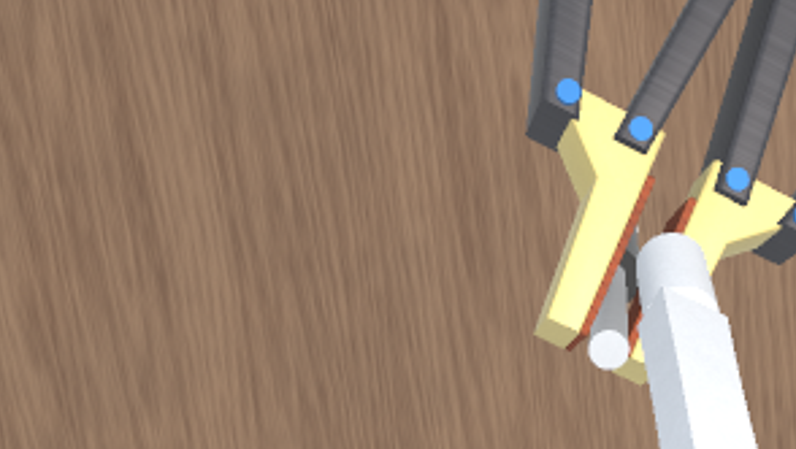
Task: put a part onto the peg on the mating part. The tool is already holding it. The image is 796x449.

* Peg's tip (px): [608, 350]
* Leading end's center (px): [670, 265]
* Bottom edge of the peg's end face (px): [609, 369]
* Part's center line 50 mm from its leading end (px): [703, 426]
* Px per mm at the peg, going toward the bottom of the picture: 5.5
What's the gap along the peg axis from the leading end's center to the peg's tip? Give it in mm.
Can't tell exactly from nearly end-on: about 11 to 35 mm. A look from the side would settle it.
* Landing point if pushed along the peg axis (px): [667, 250]
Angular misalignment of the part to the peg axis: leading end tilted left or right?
Left
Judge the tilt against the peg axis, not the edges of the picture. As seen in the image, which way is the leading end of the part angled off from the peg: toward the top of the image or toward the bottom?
top
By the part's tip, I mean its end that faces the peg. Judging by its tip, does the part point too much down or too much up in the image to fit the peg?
up
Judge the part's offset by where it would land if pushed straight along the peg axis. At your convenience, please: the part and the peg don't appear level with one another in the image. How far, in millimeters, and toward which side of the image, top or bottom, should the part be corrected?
Toward the bottom, 17.6 mm
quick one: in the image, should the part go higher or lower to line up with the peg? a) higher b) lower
b
